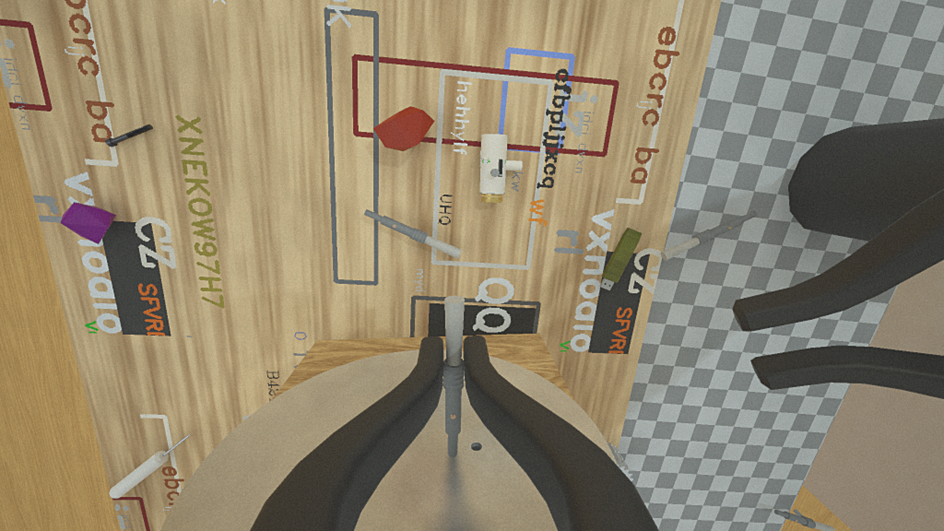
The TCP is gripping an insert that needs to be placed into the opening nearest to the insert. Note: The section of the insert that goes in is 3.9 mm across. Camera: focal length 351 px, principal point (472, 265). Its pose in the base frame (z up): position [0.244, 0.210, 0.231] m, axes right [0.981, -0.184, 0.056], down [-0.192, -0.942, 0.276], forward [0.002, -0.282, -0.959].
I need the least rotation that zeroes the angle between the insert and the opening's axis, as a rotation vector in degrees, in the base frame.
[-1, 0, 2]
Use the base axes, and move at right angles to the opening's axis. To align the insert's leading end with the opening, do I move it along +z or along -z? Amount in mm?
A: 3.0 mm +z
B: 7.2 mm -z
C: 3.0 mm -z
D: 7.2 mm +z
C
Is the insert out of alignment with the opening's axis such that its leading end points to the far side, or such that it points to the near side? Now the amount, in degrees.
1 degree to the far side
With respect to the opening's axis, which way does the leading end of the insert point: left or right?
left
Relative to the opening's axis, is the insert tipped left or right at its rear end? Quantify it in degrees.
2 degrees right
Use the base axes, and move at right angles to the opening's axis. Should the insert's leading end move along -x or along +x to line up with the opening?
+x
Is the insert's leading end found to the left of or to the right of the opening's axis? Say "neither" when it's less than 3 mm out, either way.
left
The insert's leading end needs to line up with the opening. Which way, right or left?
right
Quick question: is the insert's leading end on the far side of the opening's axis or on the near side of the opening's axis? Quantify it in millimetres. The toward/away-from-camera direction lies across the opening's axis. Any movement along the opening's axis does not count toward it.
3.3 mm to the near side
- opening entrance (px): (476, 446)
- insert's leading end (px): (452, 453)
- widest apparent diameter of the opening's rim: 11 px
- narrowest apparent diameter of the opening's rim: 9 px
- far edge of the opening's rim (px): (476, 442)
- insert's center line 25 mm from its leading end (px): (453, 398)
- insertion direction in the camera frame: [0.00, 0.96, 0.28]
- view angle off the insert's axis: 44 degrees
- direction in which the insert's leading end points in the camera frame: [-0.03, 0.95, 0.30]
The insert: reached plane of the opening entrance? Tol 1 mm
yes
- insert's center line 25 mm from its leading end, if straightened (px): (451, 397)
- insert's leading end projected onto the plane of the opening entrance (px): (452, 453)
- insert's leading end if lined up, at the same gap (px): (476, 446)
